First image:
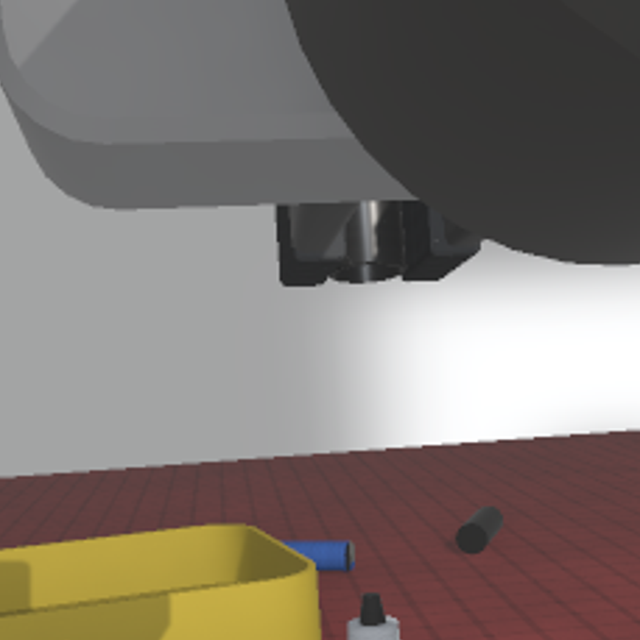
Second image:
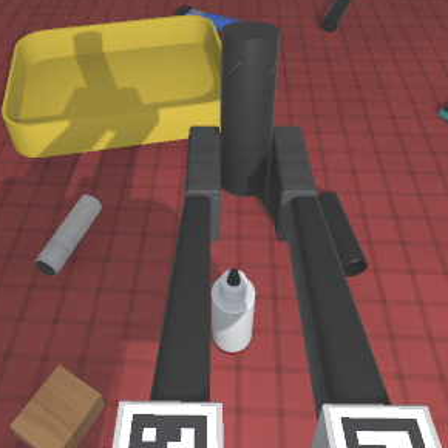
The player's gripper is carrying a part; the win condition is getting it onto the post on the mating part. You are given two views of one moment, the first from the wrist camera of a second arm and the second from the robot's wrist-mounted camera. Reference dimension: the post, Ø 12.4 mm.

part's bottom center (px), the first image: (367, 273)
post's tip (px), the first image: (371, 594)
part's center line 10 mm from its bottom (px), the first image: (363, 223)
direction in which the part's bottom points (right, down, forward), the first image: [0.08, 1.00, 0.01]
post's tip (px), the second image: (233, 271)
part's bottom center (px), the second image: (243, 182)
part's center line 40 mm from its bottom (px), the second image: (249, 61)
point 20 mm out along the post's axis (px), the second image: (234, 243)
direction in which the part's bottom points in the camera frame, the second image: [0.00, 0.86, 0.50]
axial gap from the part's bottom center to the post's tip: 68.2 mm
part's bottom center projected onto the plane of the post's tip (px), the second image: (238, 296)
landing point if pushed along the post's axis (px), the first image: (386, 605)
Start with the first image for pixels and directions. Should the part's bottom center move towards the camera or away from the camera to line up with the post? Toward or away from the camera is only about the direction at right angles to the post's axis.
away
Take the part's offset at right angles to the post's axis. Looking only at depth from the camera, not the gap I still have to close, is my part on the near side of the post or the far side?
It's on the near side.
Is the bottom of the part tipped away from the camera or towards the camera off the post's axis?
towards
